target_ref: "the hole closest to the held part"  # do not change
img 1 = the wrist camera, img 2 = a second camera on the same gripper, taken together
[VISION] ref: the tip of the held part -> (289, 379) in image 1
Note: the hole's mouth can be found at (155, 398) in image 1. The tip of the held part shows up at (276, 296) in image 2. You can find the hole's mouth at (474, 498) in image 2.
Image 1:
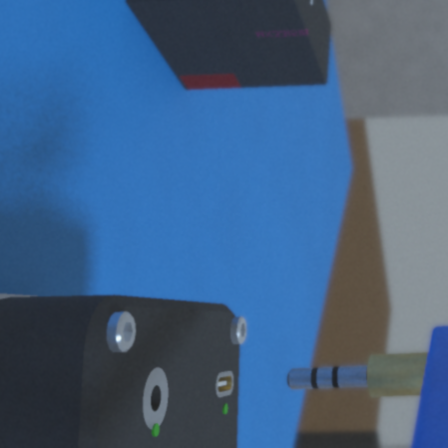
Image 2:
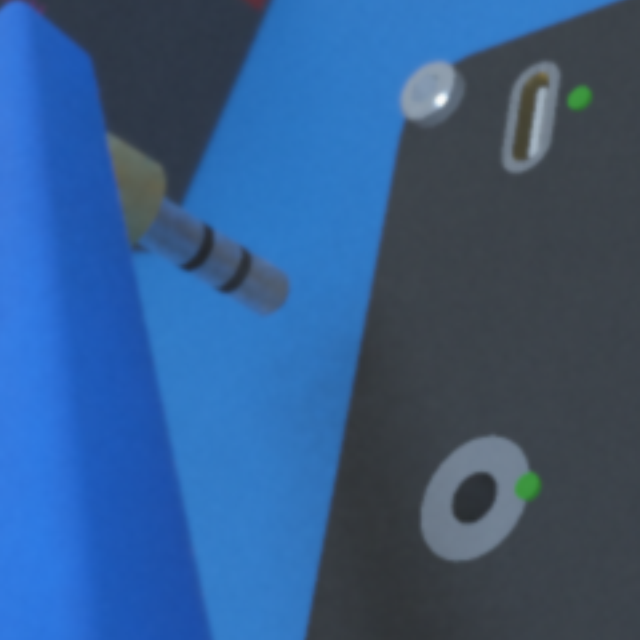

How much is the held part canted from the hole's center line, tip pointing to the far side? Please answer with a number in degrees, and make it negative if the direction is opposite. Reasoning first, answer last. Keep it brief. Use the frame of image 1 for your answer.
If it were straight, the held part would be seen about 76° from end-on
It's seen about 72° from end-on
Its tail end leans 76 - 72 = 4° to the near side, so its tip points to the far side
Answer: +4

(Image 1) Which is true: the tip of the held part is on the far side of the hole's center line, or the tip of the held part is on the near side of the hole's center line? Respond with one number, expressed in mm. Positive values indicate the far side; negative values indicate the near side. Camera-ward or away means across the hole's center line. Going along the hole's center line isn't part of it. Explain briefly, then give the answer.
Image 1: tip at (289, 379), hole at (155, 398)
Image 2: tip at (276, 296), hole at (474, 498)
Let g be the gap along the axis, d the offset away from image 1's camera, and s the offset downward in image 1
s ≈ -2.7 mm
In image 1 it looks 20.7 mm out along the axis: 0.92 g + 0.39 d = 20.7
In image 2 it looks -3.6 mm across the axis (down is positive): -0.86 d - 0.51 s = -3.6
Solving: g = 20.0 mm, d = 5.8 mm
Answer: +5.8

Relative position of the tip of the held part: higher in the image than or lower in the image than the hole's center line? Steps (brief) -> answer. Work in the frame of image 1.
Tip at (289, 379), hole at (155, 398)
Gap along the axis ≈ 20.1 mm
Pushed straight in, it lands at (171, 381)
Its miss has a component of 16.9 px toward the top of the picture
Scale that way ≈ 6.31 px/mm
Offset = 16.9 / 6.31 = 2.7 mm
Answer: Higher
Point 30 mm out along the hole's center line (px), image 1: (341, 395)
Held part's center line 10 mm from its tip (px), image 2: (172, 233)
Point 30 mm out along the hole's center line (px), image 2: (182, 293)
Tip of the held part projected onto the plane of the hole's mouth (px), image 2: (460, 428)
